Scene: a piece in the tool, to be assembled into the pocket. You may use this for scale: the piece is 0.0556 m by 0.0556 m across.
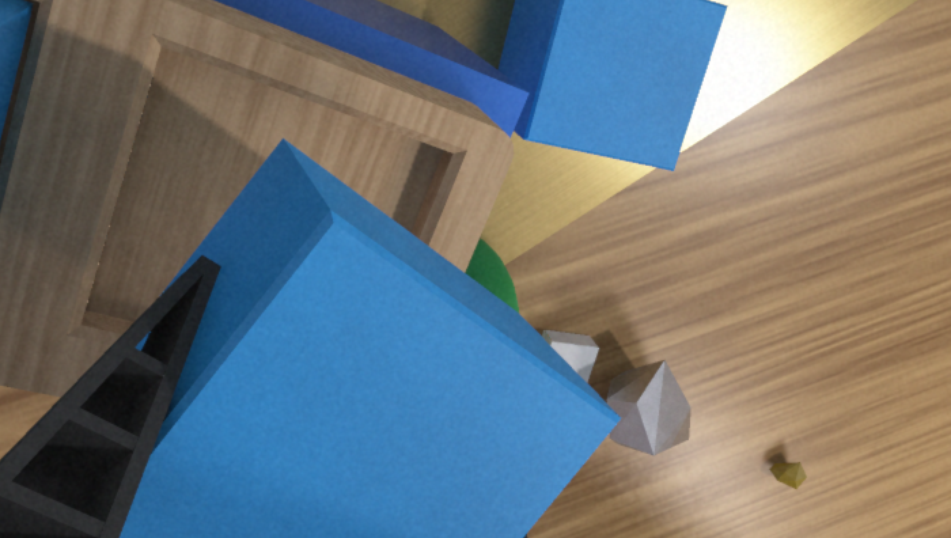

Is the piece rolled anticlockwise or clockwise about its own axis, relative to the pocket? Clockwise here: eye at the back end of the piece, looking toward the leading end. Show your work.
Across its leading end, its midline runs from [226, 464] to [407, 236]
Matched to the pocket, that would run from [270, 477] to [364, 214]
So it's rolled about 19° clockwise
=> clockwise
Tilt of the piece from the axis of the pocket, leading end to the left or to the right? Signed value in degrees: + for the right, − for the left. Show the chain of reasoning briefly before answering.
Leading end at [315, 351]
30 mm back along its center line: [347, 429]
If it were straight, that would be at [332, 440]
The difference has a component of 16.3 px to the right
At about 6.7 px/mm, that's 16.3 / 6.7 = 2.4 mm
Its back end leans asin(2.4 / 30) = 5° that way, so its leading end points to the left
=> -5
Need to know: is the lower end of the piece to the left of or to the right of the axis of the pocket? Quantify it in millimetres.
4.9 mm right
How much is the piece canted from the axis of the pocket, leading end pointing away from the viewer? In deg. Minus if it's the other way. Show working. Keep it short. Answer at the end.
Leading end at [315, 351]
30 mm back along its center line: [347, 429]
If it were straight, that would be at [332, 440]
The difference has a component of 7.9 px toward the viewer
At about 5.48 px/mm, that's 7.9 / 5.48 = 1.4 mm
Its back end leans asin(1.4 / 30) = 3° that way, so its leading end points away from the viewer
=> 3
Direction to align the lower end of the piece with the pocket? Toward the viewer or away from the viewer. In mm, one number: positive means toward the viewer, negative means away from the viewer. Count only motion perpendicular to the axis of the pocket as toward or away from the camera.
10.4
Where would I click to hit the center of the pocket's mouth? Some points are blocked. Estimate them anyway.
[271, 240]
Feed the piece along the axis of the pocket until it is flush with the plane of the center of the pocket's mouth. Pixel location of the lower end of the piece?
[302, 283]
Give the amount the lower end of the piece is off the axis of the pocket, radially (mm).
11.5
